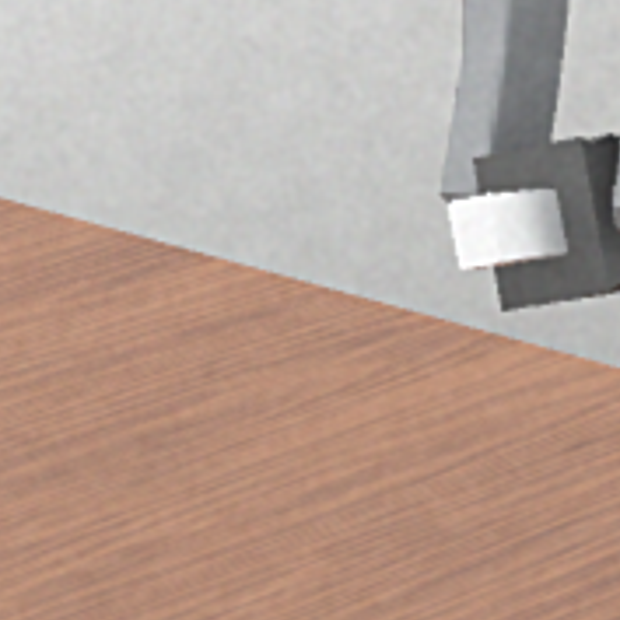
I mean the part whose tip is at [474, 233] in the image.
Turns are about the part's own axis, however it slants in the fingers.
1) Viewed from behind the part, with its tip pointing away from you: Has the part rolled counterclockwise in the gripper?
no
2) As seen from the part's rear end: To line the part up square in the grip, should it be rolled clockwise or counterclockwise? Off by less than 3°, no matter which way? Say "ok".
counterclockwise
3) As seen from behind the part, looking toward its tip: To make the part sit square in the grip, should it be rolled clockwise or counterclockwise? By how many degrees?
counterclockwise, 15°
